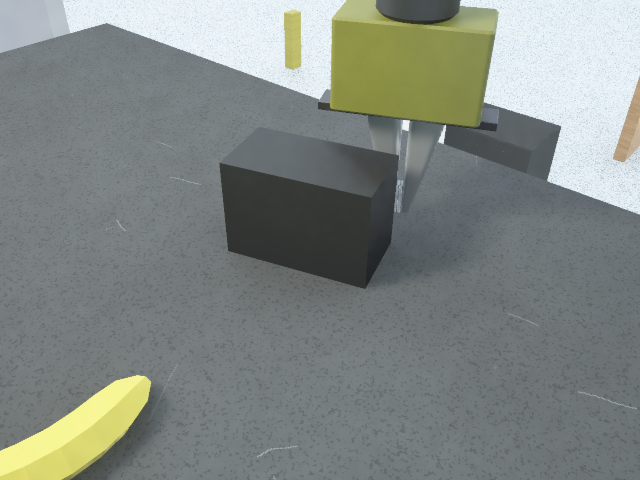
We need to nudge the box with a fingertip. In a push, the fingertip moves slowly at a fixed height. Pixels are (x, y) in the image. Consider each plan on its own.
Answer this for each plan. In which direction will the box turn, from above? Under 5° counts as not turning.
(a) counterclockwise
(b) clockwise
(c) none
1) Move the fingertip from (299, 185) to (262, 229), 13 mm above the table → a
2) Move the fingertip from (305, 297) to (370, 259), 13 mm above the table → a
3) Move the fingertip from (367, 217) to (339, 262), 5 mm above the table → b
